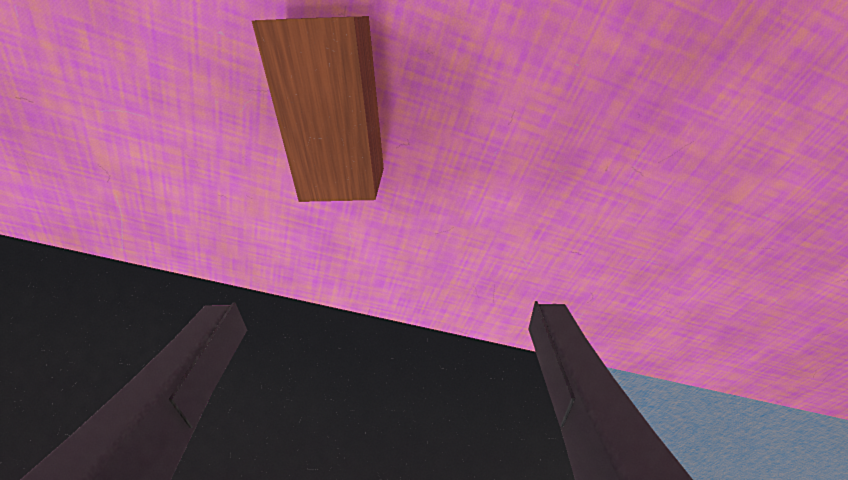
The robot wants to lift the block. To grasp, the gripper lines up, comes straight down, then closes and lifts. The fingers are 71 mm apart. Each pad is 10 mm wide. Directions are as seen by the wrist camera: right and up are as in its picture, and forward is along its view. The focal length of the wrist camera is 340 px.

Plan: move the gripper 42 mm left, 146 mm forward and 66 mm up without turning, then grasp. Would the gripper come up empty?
No.
